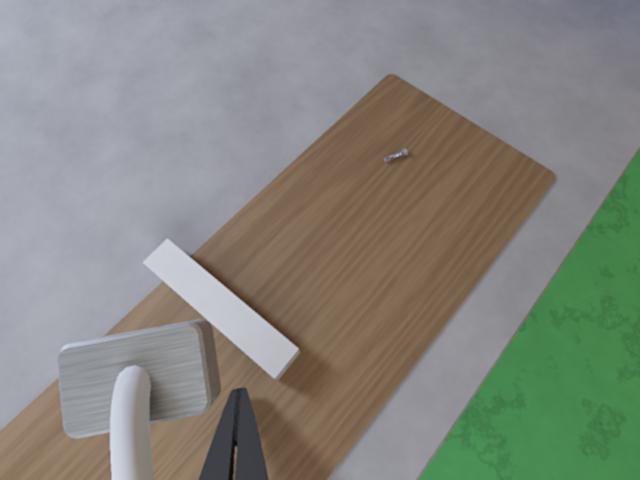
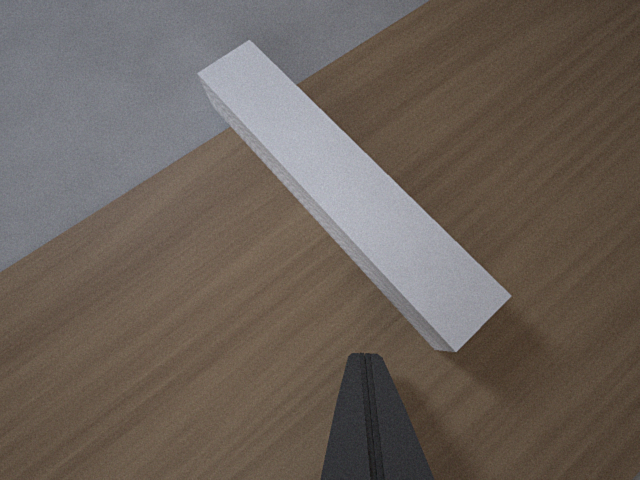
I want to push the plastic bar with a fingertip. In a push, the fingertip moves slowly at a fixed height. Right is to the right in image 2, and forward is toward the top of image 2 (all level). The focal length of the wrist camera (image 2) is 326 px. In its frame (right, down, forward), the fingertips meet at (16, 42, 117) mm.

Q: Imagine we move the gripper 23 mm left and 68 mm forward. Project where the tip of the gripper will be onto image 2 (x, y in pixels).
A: (304, 186)

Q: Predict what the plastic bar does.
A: It slides along with almost no turn.
